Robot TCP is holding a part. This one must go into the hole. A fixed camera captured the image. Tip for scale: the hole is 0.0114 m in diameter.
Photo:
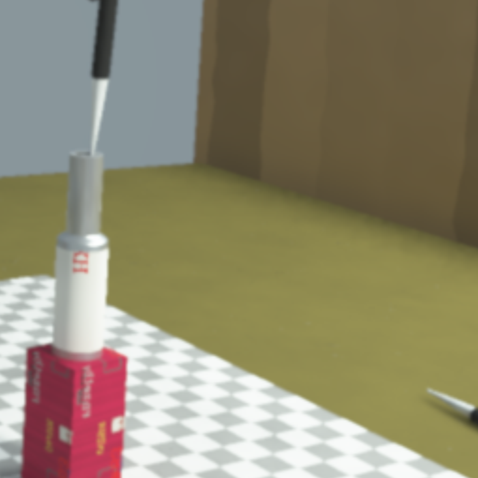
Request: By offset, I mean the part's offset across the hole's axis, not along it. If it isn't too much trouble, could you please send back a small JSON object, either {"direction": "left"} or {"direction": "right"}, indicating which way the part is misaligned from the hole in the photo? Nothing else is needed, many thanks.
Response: {"direction": "right"}

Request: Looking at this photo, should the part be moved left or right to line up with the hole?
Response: It should be moved left.

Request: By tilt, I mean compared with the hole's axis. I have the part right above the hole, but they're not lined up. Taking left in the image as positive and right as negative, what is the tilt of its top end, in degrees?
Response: -3°

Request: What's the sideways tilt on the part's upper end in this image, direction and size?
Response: Right, 3°

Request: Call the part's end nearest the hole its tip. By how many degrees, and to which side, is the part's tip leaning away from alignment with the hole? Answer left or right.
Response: 3 degrees, left
